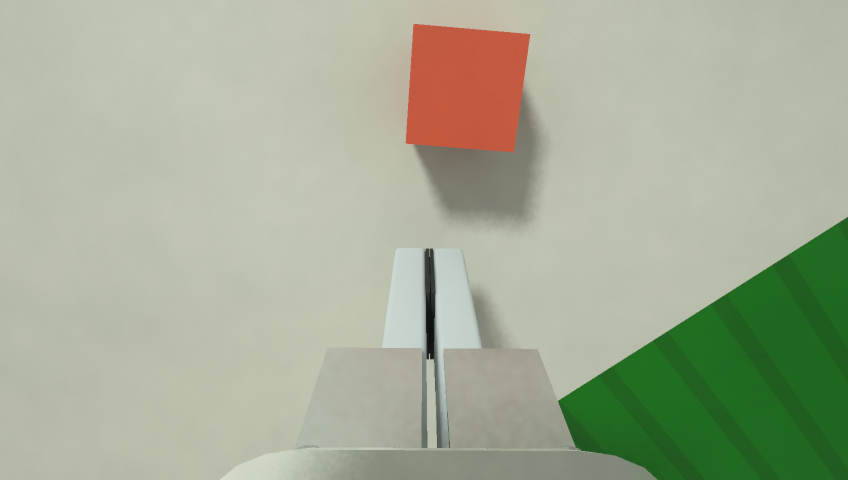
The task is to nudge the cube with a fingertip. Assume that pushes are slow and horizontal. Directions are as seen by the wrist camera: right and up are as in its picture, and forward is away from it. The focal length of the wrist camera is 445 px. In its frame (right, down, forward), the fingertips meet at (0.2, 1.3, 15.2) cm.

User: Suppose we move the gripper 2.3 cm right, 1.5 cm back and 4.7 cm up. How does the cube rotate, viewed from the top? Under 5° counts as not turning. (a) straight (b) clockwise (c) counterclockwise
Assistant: c

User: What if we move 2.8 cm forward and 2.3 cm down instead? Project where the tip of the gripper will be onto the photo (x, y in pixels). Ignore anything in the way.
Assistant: (428, 330)
